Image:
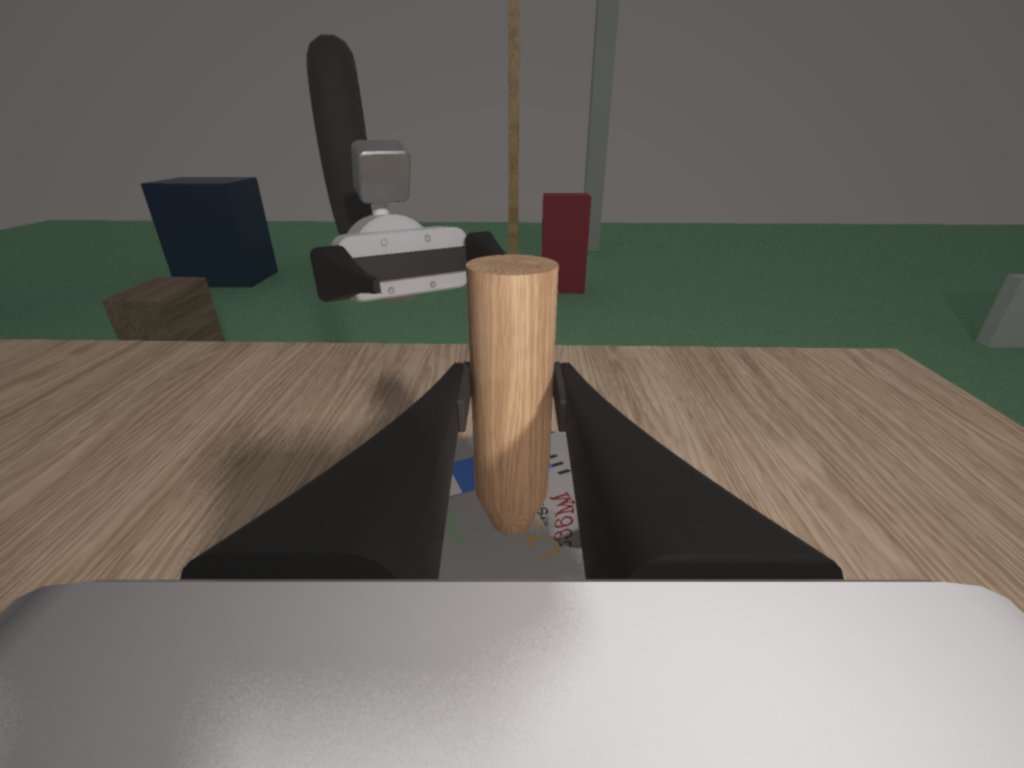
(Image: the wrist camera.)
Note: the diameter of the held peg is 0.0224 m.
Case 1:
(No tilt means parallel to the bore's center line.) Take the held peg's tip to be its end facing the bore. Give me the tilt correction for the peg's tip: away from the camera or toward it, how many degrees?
Away from the camera, 1.8°

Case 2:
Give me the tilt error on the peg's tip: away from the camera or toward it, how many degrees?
Toward the camera, 1.8°

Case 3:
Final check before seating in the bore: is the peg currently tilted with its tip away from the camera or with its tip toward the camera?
It is tilted with its tip 1.8° toward the camera.

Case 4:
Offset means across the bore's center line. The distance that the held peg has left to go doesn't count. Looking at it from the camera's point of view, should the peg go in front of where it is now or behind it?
behind

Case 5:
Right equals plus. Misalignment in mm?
-22 mm
